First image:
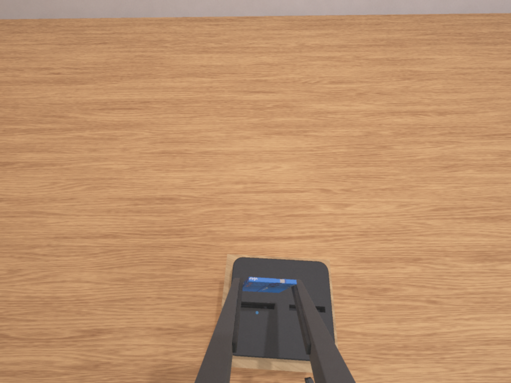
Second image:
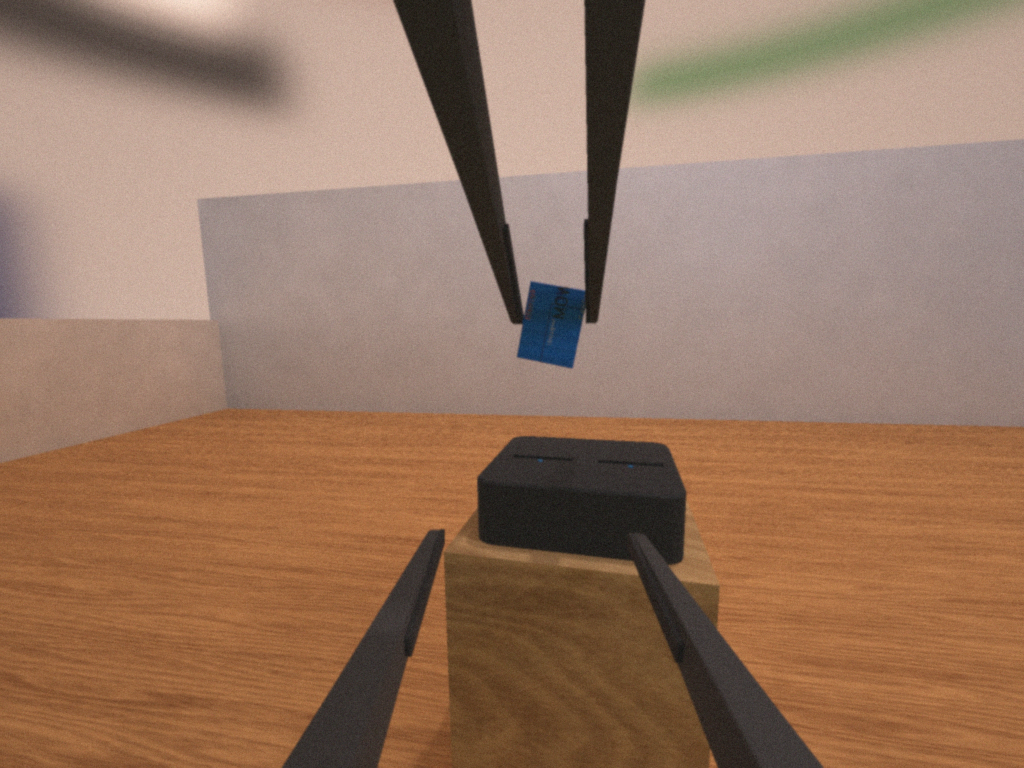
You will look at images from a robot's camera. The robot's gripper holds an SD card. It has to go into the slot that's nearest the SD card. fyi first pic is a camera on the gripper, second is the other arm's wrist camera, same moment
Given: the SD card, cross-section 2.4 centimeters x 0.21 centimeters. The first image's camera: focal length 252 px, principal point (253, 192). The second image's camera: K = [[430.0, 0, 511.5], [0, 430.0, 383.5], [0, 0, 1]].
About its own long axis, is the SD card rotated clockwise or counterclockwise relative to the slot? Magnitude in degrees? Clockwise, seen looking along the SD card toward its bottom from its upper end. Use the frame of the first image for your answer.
Counterclockwise, 2.1°
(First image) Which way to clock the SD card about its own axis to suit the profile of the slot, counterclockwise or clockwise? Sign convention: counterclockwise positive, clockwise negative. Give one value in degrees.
-2.1
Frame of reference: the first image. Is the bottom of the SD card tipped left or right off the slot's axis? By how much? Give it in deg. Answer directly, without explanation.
Left, 11.3°
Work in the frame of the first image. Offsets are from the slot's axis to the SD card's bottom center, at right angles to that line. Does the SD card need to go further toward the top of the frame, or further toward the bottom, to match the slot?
Further toward the bottom
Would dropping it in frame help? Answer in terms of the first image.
Yes
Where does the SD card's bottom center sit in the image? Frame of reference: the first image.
(259, 290)
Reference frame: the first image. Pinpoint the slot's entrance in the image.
(257, 305)
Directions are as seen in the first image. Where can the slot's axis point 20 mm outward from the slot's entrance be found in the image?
(257, 302)
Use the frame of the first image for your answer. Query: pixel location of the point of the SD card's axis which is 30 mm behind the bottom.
(272, 281)
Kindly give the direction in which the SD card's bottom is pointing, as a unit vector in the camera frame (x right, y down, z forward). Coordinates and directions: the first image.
[-0.19, 0.48, 0.86]
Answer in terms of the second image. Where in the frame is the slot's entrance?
(542, 457)
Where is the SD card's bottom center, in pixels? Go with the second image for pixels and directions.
(544, 362)
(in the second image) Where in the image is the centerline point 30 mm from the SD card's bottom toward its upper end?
(558, 290)
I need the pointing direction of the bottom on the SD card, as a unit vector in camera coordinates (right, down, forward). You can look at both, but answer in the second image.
[-0.18, 0.97, 0.19]
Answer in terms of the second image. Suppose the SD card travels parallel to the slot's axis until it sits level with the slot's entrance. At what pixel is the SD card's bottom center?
(544, 454)
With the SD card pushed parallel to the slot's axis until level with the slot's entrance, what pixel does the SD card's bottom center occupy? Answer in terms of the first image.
(258, 298)
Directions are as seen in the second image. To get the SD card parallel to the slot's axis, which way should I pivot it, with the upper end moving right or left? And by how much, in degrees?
Left, 11.1°
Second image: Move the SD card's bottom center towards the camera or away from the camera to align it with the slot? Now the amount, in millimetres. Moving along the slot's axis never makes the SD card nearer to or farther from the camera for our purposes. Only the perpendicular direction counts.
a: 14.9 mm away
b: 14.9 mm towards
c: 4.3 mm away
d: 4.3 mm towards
d
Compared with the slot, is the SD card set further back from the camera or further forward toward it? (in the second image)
Further back
